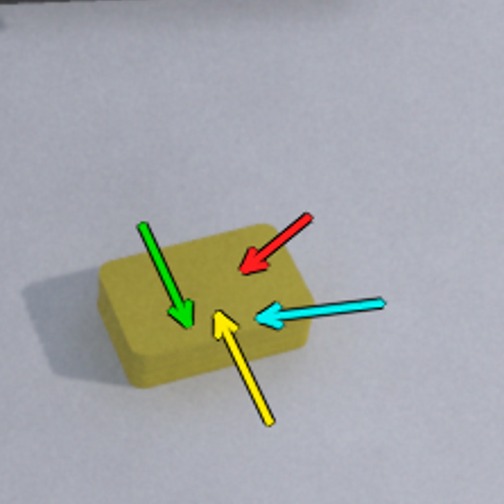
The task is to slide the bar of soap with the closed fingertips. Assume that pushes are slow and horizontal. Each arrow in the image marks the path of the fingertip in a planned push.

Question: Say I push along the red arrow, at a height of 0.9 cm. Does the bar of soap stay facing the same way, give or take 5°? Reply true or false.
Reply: true
